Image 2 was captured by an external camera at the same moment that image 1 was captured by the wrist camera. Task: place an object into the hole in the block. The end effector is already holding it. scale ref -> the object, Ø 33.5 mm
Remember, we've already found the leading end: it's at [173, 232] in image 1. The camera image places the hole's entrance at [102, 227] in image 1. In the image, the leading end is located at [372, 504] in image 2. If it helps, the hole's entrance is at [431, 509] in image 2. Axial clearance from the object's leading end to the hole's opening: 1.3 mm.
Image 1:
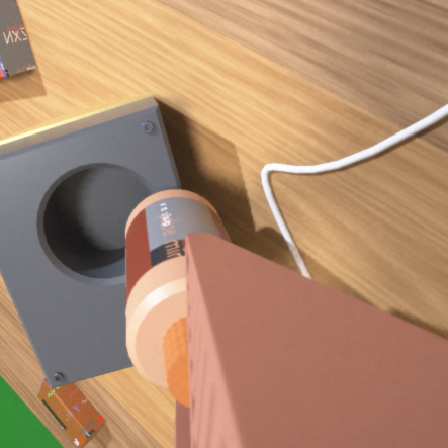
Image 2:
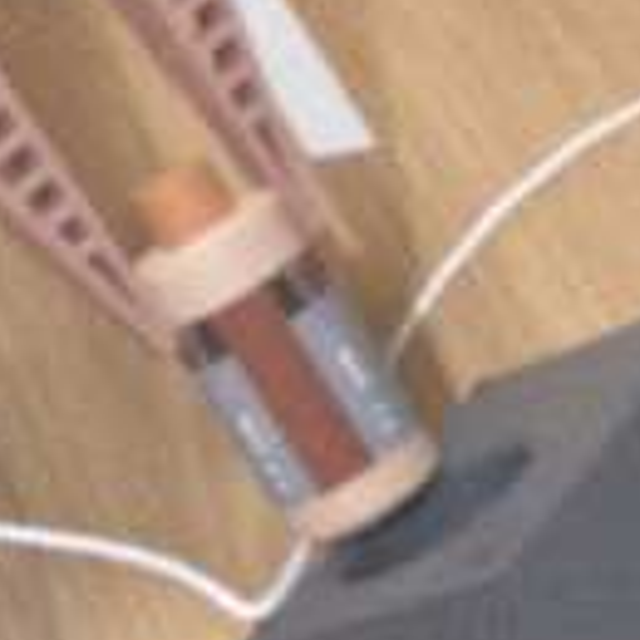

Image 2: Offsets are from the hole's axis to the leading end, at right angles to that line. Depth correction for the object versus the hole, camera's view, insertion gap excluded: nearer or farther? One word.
nearer
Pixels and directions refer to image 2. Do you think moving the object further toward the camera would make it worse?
No
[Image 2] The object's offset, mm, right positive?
-8.5 mm
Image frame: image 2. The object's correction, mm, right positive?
8.5 mm
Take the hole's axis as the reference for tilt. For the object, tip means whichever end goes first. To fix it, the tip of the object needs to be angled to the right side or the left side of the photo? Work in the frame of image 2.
It needs to be angled to the right side.
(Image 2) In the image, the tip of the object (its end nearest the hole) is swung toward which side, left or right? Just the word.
left
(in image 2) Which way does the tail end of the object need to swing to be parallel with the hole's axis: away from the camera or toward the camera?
Toward
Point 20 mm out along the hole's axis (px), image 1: [99, 248]
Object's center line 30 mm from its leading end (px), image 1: [182, 274]
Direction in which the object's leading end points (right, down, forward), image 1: [-0.02, -0.39, 0.92]
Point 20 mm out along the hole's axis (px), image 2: [368, 423]
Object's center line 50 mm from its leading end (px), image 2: [235, 285]
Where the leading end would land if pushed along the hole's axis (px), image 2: [376, 509]
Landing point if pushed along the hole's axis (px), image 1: [172, 231]
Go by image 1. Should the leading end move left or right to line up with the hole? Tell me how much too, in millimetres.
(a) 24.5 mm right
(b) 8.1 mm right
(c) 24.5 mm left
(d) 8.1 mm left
c
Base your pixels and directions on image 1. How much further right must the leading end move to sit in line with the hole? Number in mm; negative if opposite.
-24.5
